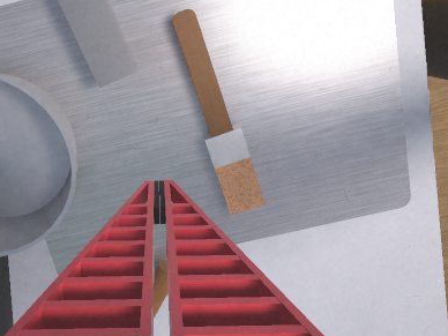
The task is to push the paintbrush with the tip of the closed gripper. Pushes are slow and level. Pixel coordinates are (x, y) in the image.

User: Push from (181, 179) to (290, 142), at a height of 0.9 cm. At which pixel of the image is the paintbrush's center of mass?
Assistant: (219, 126)

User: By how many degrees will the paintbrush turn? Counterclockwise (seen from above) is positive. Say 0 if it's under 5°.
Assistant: 41
